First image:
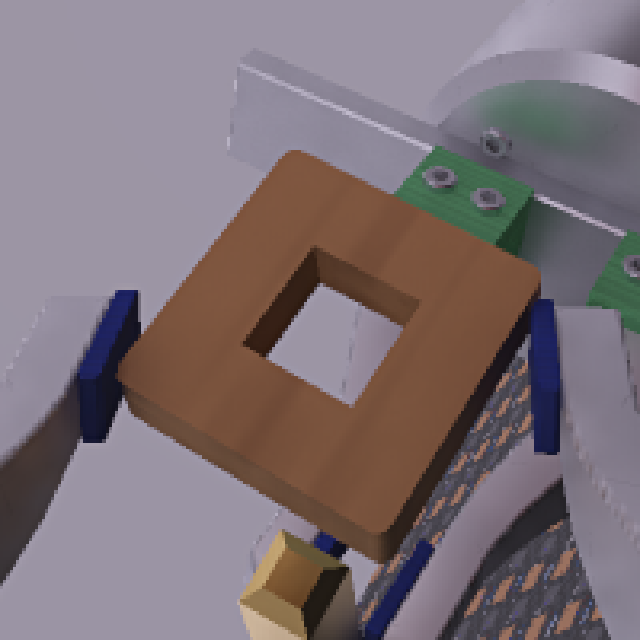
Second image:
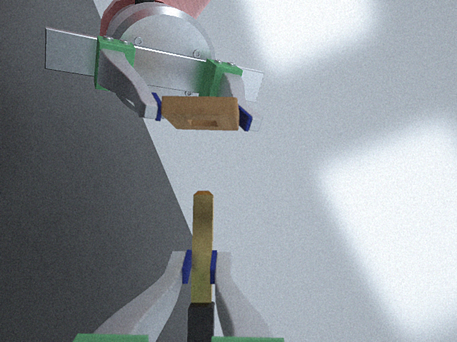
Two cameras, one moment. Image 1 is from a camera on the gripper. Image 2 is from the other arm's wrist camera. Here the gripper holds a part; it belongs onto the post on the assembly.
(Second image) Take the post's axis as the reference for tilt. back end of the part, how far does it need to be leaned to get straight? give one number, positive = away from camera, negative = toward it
+2°
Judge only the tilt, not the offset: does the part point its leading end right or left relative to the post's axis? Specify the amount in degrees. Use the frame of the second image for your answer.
Left, 1 degree
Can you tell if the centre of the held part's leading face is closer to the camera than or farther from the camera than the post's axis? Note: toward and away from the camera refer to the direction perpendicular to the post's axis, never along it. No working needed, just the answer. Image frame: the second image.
Closer
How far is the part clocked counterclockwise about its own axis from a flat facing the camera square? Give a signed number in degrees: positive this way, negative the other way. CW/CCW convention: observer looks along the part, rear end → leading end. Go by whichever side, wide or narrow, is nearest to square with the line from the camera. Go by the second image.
-8
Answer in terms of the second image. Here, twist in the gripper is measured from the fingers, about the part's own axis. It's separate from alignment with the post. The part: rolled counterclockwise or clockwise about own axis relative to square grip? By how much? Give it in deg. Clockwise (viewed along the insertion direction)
Clockwise, 29 degrees
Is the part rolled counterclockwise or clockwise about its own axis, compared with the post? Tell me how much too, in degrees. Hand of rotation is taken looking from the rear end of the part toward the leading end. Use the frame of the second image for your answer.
Clockwise, 3 degrees
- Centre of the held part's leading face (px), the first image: (337, 359)
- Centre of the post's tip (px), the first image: (293, 577)
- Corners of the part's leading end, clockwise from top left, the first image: (297, 183), (544, 309), (386, 571), (122, 410)
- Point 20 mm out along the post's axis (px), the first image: (274, 505)
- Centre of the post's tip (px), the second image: (204, 190)
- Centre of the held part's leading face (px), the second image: (203, 123)
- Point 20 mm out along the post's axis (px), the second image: (204, 145)
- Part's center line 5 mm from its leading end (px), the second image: (203, 111)
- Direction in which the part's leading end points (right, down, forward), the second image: [-0.04, 1.00, -0.07]
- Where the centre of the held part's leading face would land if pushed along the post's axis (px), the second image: (201, 189)
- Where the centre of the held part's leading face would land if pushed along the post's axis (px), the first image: (353, 470)
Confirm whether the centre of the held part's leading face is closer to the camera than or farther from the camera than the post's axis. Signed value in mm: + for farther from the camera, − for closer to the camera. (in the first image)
+9.3
